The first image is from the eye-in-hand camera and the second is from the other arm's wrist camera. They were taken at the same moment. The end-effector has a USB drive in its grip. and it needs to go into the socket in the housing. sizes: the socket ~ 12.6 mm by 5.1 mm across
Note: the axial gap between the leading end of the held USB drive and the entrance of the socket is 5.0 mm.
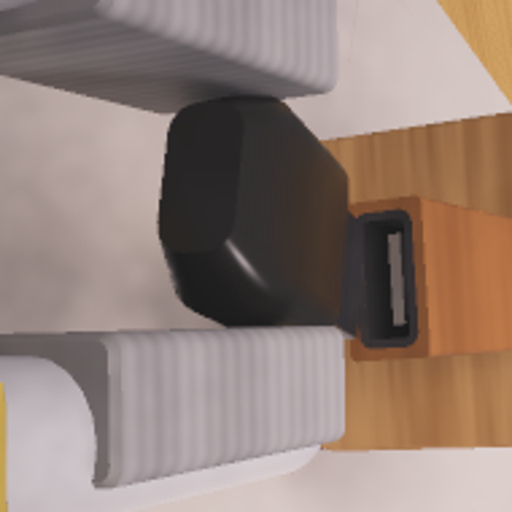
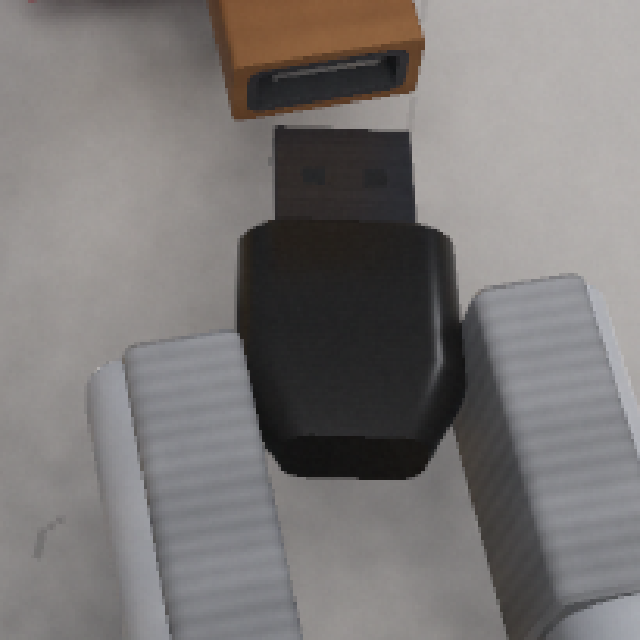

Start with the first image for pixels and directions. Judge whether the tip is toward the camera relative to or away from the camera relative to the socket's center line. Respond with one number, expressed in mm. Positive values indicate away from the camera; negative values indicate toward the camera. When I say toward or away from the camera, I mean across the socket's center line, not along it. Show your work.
The first image: tip at (340, 281), socket at (385, 279)
The second image: tip at (340, 143), socket at (327, 80)
Let g be the gap along the axis, d the offset away from the first image's camera, and s the offset downward in the first image
s ≈ 0.5 mm
In the first image it looks 4.6 mm out along the axis: 0.48 g + 0.88 d = 4.6
In the second image it looks 5.6 mm out along the axis: 0.88 g + 0.46 d + 0.15 s = 5.6
Solving: g = 5.0 mm, d = 2.5 mm
=> 2.5
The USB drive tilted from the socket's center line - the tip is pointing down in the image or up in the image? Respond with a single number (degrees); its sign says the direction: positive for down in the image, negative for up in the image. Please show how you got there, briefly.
Tip at (340, 281)
30 mm back along its center line: (209, 183)
If it were straight, that would be at (131, 269)
The difference has a component of 90.6 px up in the image
At about 13.46 px/mm, that's 90.6 / 13.46 = 6.7 mm
Its rear end leans asin(6.7 / 30) = 13° that way, so its tip points down in the image
=> 13
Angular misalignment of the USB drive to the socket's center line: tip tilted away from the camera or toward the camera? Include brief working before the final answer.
Tip at (340, 281)
30 mm back along its center line: (209, 183)
If it were straight, that would be at (131, 269)
The difference has a component of 60.7 px toward the camera
At about 10.89 px/mm, that's 60.7 / 10.89 = 5.6 mm
Its rear end leans asin(5.6 / 30) = 11° that way, so its tip points away from the camera
=> Away
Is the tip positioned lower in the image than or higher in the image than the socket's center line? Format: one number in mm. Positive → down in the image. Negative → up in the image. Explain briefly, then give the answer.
Tip at (340, 281), socket at (385, 279)
Gap along the axis ≈ 5.0 mm
Pushed straight in, it lands at (364, 283)
Its miss has a component of 4.9 px down in the image
Scale that way ≈ 9.44 px/mm
Offset = 4.9 / 9.44 = 0.5 mm
=> 0.5
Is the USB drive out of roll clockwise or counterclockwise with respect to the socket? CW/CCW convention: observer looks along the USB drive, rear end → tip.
Clockwise
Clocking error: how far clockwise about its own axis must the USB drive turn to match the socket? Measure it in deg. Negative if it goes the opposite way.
-3
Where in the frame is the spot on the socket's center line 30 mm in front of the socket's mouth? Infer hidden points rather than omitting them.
(202, 266)
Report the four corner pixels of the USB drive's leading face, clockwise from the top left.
(323, 225), (365, 224), (357, 339), (314, 339)
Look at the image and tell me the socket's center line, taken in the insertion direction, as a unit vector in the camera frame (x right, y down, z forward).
[0.36, 0.02, 0.93]
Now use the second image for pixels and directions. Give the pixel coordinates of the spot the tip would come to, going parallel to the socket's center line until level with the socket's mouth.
(327, 94)
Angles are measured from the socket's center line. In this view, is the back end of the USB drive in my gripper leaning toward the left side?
Yes
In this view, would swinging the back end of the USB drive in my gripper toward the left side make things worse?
Yes
